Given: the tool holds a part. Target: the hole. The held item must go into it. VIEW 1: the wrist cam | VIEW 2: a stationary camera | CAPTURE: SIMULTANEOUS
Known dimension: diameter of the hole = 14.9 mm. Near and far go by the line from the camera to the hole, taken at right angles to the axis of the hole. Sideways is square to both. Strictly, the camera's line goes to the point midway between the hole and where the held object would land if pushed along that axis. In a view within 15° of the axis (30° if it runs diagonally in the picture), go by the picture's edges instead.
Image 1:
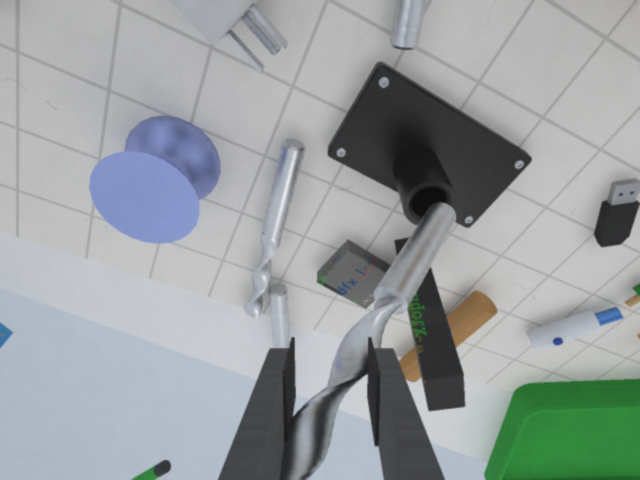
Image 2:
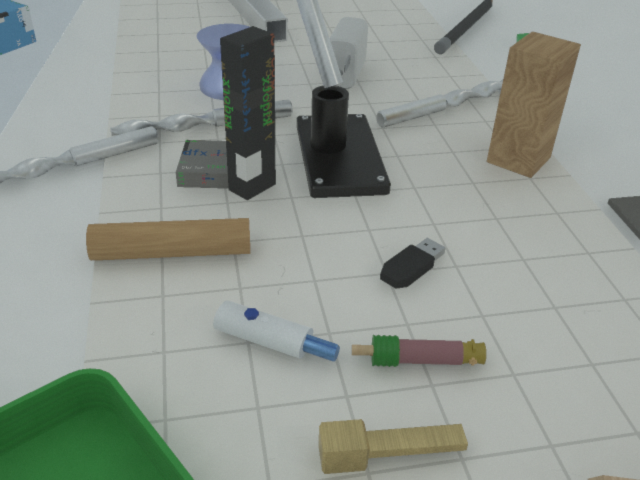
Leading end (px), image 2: [334, 86]
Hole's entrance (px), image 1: [429, 204]
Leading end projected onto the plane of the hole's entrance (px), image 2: [333, 95]
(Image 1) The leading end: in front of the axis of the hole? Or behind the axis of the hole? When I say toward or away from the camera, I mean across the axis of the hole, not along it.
Behind
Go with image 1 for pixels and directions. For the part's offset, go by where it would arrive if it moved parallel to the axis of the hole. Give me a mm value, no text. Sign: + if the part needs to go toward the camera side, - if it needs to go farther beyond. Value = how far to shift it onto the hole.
2.4
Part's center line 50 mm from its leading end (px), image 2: [307, 1]
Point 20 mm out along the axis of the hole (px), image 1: [440, 232]
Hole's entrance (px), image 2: [330, 93]
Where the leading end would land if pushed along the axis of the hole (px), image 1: [439, 206]
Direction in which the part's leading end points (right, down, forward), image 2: [0.31, 0.92, 0.25]
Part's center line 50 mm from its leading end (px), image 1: [394, 294]
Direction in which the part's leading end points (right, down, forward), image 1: [0.49, -0.57, 0.66]
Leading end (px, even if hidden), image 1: [442, 213]
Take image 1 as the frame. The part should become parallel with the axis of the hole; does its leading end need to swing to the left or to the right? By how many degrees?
Left, 28°
